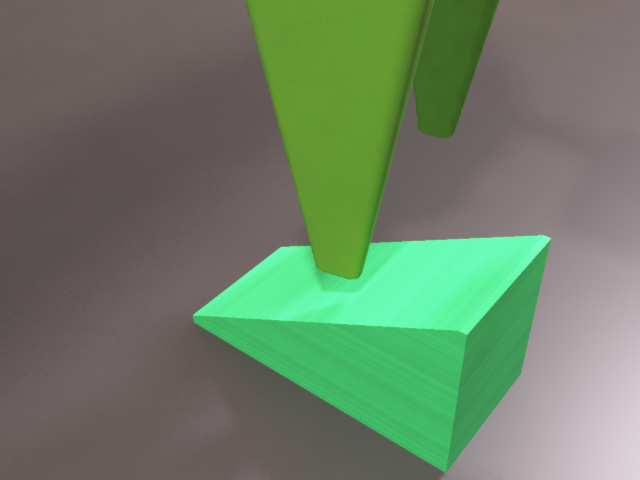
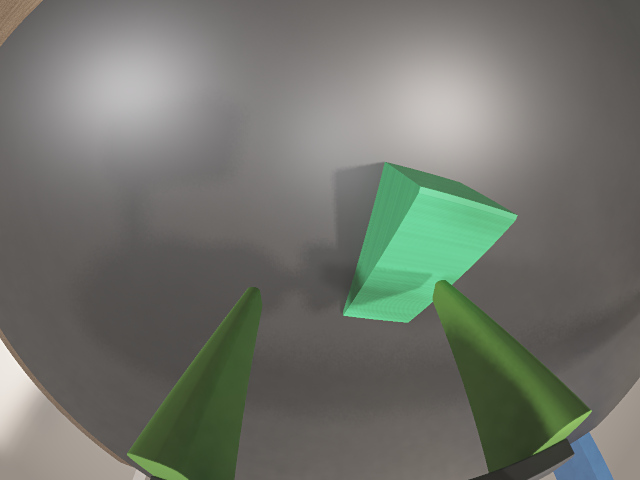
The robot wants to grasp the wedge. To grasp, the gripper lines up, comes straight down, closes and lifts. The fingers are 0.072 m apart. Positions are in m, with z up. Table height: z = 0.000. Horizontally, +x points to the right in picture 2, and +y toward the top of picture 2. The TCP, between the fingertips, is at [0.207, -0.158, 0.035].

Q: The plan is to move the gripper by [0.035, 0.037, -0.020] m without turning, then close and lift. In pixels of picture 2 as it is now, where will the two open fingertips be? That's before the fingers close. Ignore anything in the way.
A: [345, 196] and [495, 197]

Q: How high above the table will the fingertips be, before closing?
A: 0.016 m

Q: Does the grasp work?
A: Yes
